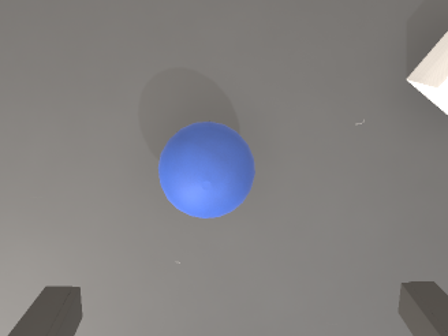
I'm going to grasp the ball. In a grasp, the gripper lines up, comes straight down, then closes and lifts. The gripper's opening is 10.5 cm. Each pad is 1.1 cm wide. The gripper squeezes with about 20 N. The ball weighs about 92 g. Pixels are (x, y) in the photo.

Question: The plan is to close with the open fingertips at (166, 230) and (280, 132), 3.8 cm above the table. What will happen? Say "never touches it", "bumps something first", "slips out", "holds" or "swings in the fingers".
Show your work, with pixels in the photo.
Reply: Way in: clear.
The fingers overlap it by 2.7 cm from their tips.
Width at the pads: 6.2 cm
Once gripped, the pads press on it about 20° from head-on.
Weight: about 92 g
Center of mass: (206, 169), 1.3 cm horizontally from the middle of where it's gripped
The pads can hold that.
Answer: holds
